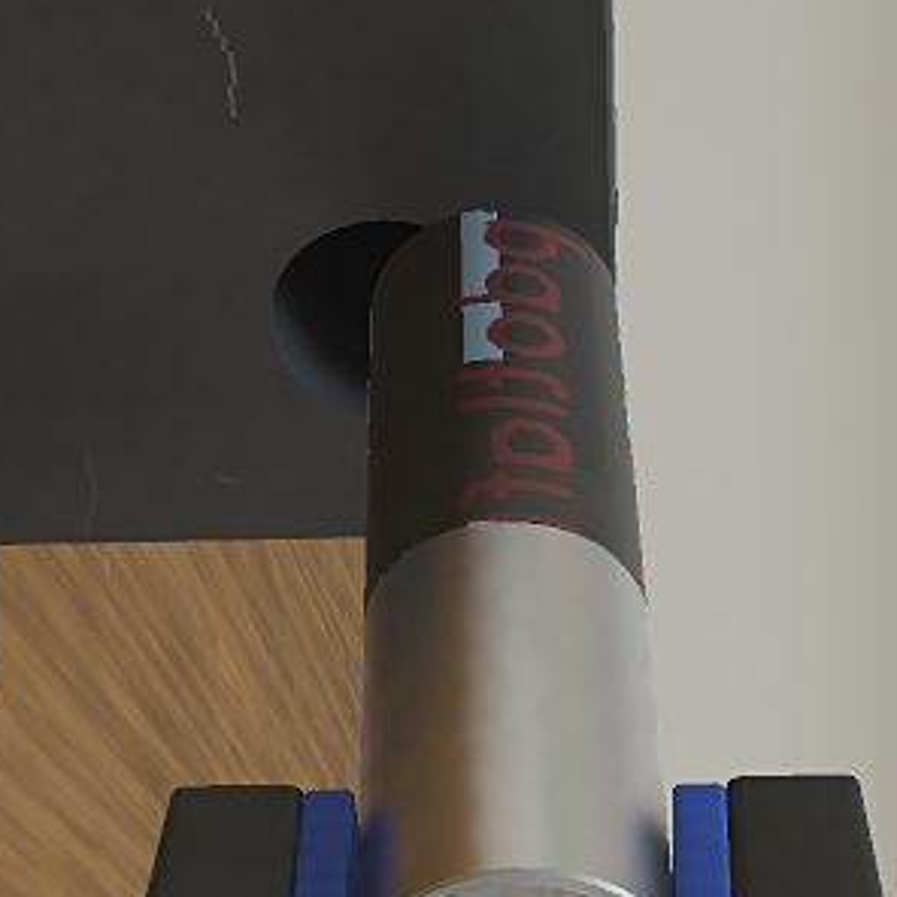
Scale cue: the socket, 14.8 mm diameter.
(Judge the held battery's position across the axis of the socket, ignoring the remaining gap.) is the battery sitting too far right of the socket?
yes
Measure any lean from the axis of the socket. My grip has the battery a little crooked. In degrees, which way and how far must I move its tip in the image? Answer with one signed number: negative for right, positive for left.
-3°
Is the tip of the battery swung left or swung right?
It's swung left.
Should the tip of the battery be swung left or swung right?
It should be swung right.
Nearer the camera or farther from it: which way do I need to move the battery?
Farther from it.
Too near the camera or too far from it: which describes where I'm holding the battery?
Too near the camera.
